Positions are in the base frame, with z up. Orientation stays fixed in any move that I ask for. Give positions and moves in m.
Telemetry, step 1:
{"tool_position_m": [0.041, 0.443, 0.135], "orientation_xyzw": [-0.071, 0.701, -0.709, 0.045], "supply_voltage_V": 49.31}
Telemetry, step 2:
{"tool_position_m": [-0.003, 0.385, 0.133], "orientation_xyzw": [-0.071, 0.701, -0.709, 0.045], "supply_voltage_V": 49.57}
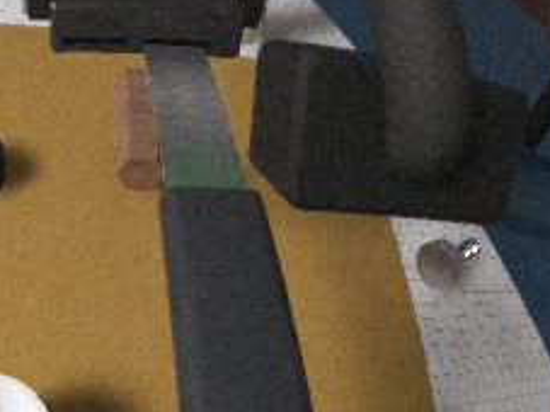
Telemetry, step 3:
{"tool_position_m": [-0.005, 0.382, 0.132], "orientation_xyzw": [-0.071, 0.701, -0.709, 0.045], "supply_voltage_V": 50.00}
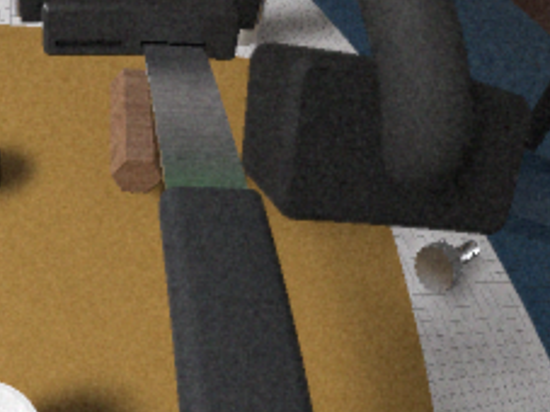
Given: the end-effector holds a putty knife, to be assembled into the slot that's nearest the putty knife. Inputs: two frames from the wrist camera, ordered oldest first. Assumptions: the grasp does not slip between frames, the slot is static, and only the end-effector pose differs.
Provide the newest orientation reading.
[-0.071, 0.701, -0.709, 0.045]

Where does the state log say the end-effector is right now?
[-0.005, 0.382, 0.132]
